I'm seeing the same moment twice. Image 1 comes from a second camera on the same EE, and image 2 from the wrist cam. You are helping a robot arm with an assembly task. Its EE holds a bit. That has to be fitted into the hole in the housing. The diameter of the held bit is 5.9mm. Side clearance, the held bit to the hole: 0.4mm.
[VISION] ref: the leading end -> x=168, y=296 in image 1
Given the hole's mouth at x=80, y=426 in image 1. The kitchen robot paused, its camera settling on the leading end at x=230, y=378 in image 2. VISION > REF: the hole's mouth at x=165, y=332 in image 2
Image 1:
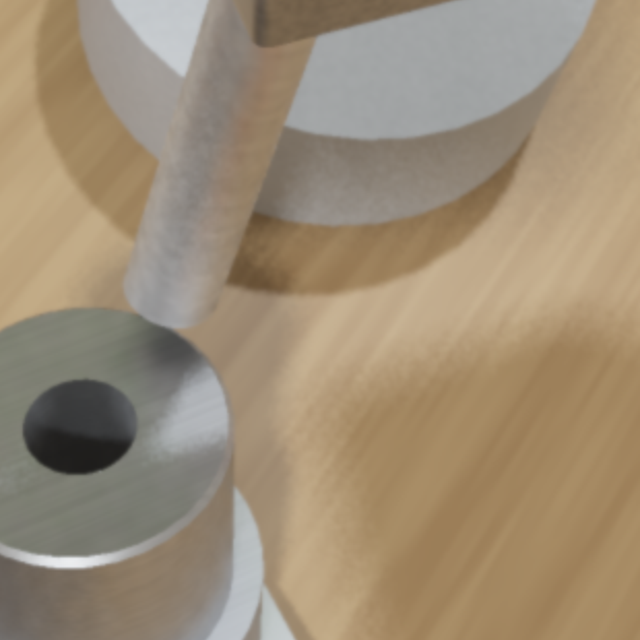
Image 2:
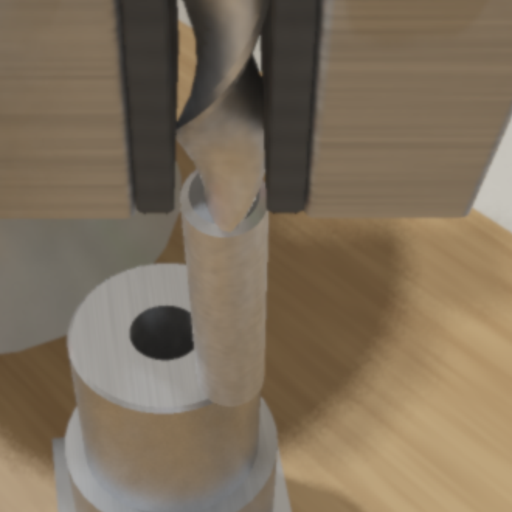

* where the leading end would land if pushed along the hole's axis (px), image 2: x=230, y=394
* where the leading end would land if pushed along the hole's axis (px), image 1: x=169, y=318
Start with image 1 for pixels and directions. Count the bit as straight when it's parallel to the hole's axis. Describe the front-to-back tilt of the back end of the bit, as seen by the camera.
Leaning away from the camera
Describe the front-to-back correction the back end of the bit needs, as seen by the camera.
Leaning toward the camera
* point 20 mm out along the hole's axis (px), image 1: x=53, y=207
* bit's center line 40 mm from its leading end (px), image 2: x=220, y=94
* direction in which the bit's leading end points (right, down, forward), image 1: [-0.29, 0.65, 0.70]
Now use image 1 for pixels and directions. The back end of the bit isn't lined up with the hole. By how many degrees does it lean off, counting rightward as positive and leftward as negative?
+14°
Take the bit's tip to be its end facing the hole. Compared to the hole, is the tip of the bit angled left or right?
Left.
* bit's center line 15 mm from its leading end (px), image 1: x=227, y=124
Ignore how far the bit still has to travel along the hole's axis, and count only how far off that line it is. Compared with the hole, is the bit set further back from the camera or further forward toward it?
Further back
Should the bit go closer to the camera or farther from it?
Closer
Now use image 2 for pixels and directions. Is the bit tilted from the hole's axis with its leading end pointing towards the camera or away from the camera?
away
